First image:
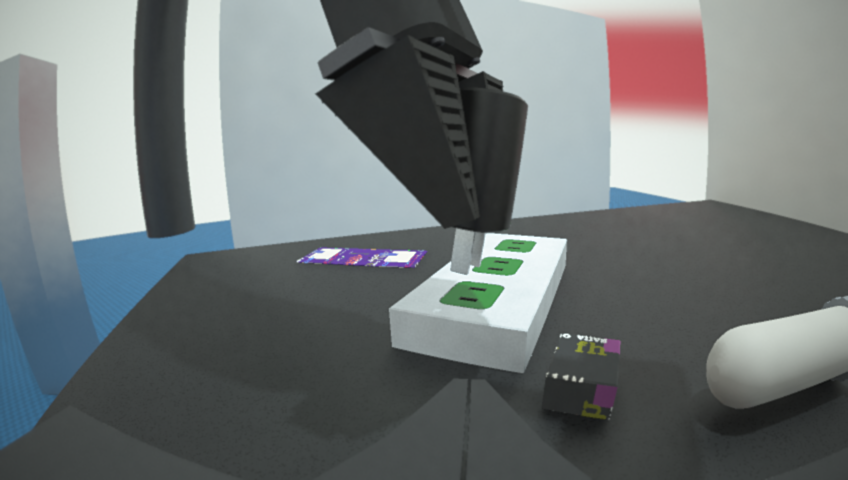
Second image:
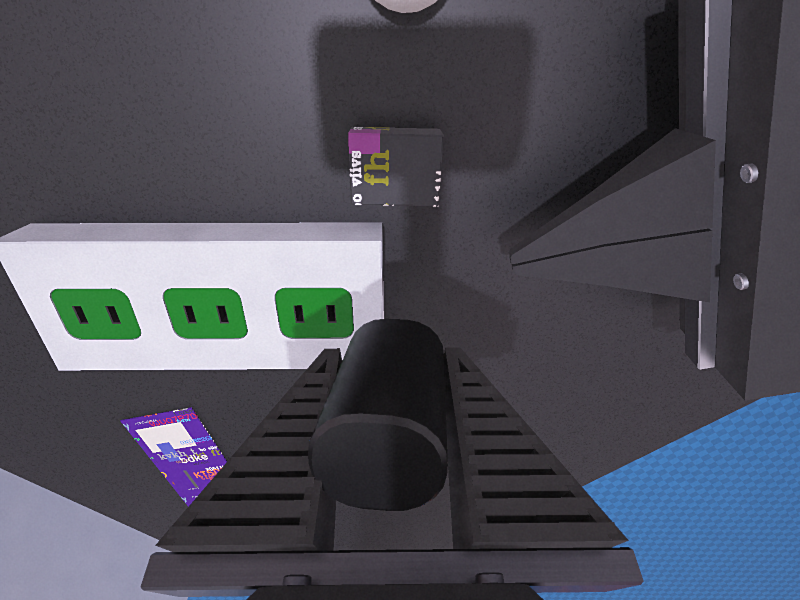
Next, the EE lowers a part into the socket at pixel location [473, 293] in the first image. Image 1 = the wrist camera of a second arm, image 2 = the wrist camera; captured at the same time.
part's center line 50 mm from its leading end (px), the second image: (382, 434)
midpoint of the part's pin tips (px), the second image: (400, 330)
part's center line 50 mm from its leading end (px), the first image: (487, 124)
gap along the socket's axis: 23.8 mm
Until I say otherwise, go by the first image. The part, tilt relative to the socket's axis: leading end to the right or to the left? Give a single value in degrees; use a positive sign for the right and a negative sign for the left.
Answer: -9
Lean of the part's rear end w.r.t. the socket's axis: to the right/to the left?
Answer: right
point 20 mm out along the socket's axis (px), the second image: (305, 345)
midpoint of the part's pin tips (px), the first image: (465, 269)
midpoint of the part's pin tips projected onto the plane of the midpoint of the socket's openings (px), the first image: (465, 329)
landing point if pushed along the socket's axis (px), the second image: (399, 294)
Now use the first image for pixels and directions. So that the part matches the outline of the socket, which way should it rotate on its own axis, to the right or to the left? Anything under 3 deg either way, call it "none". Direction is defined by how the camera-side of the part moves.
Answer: none
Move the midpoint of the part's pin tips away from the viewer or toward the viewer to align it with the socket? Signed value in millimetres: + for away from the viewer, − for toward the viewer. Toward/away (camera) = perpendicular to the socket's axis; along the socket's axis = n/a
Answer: +34.2
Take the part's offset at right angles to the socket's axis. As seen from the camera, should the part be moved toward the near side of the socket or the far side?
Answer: far
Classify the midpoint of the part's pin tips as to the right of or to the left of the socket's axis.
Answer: left
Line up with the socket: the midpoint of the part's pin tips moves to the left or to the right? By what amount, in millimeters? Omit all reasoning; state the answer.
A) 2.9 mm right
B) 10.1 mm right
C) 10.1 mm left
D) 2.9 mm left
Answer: A
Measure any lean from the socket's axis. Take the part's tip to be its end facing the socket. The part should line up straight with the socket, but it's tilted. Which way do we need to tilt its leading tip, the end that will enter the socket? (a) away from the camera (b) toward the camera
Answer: a
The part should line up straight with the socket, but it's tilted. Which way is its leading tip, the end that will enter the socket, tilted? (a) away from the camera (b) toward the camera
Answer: b
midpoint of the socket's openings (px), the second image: (315, 314)
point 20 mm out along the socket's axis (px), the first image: (473, 251)
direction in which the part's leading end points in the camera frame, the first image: [-0.13, 0.97, 0.22]
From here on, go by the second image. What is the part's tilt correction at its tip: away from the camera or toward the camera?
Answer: The tip needs 7° toward the camera.
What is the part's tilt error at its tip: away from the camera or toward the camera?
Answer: The tip is off by 7° away from the camera.
